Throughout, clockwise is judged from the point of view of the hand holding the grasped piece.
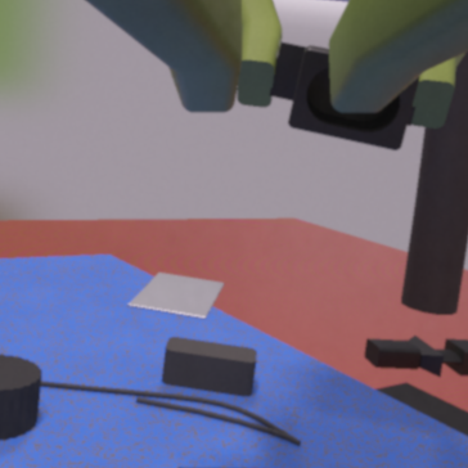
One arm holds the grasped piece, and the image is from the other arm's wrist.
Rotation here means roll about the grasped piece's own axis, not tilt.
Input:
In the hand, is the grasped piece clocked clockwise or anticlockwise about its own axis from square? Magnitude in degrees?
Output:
Anticlockwise, 5 degrees
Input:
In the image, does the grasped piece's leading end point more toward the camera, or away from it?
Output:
Toward
